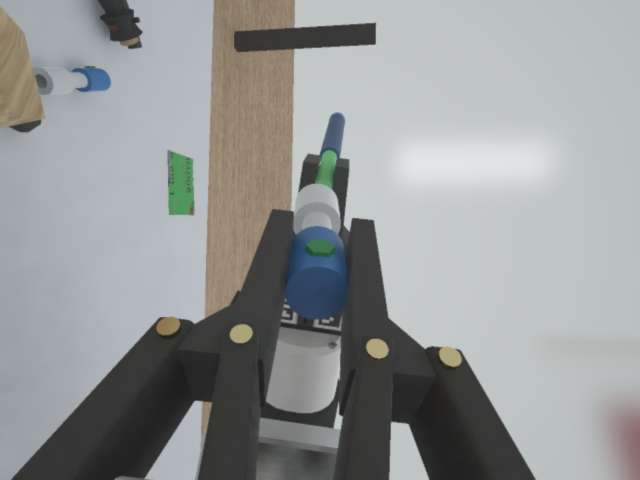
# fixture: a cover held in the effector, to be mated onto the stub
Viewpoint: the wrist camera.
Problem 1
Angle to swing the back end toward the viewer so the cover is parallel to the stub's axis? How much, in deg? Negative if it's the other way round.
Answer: -5
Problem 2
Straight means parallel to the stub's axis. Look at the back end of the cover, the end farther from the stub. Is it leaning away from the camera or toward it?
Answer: Toward it
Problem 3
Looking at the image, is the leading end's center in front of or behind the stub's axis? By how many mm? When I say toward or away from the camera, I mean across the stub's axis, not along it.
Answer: In front, 2 mm
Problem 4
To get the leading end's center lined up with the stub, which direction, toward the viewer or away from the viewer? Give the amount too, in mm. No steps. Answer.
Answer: Away, 2 mm
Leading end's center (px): x=316, y=203
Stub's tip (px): x=323, y=187
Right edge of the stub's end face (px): x=331, y=189
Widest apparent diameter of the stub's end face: 18 px
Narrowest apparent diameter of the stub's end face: 16 px
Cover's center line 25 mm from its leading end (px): x=316, y=230
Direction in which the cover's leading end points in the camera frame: [-0.01, -0.47, 0.88]
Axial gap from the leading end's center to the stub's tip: 22 mm
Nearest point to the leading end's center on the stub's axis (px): x=318, y=209
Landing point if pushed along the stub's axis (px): x=321, y=182
